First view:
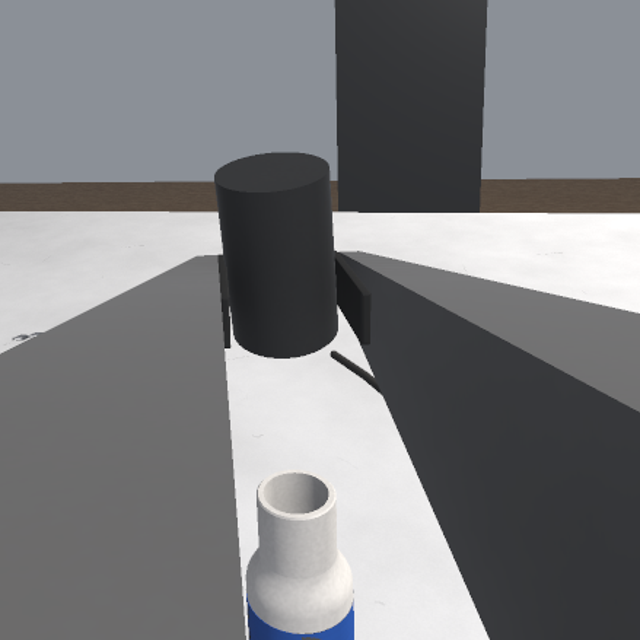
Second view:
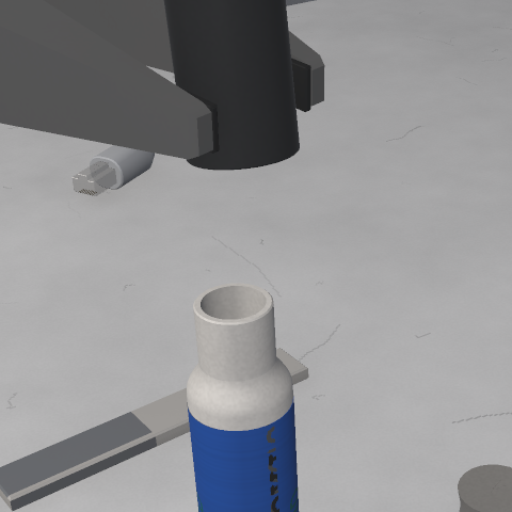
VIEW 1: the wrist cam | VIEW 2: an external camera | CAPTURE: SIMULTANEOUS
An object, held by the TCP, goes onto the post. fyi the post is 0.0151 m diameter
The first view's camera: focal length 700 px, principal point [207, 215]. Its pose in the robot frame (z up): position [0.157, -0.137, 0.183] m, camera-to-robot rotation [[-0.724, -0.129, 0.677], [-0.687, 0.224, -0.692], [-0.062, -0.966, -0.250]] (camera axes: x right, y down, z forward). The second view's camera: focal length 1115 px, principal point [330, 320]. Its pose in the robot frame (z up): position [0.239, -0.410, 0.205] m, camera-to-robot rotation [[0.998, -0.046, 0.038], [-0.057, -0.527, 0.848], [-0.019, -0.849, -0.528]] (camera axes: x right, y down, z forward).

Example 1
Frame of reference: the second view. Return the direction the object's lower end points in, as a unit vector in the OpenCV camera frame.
[0.08, 0.91, 0.40]
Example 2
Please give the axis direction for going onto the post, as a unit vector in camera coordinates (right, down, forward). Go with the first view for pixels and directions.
[0.06, 0.97, 0.25]
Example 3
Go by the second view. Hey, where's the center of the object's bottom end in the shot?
[243, 154]
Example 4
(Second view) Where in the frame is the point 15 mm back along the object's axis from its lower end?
[232, 66]
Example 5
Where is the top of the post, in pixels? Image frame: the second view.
[233, 302]
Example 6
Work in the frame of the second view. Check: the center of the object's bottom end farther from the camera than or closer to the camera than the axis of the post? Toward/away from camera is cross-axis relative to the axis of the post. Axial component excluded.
closer
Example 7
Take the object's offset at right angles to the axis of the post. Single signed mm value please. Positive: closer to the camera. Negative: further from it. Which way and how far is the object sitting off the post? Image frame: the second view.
3.6
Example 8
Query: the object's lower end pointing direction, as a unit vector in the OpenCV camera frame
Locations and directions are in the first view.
[0.12, 0.91, 0.39]
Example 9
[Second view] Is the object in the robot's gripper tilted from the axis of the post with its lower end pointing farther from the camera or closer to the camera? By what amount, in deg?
9° closer
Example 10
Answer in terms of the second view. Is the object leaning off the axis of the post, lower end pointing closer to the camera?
yes
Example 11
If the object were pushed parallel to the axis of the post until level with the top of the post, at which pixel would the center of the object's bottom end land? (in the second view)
[253, 311]
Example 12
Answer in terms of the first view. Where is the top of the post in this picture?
[295, 492]
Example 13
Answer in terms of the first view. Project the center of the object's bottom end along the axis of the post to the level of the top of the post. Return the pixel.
[290, 476]
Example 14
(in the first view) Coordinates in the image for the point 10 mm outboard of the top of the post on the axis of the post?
[294, 446]
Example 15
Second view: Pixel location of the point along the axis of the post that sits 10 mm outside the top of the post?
[229, 255]
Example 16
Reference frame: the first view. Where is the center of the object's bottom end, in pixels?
[285, 329]
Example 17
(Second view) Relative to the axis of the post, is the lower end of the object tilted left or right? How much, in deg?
3° right
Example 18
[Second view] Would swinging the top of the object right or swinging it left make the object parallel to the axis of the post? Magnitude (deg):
3° right
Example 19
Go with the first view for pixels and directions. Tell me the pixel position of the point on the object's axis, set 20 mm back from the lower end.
[276, 231]
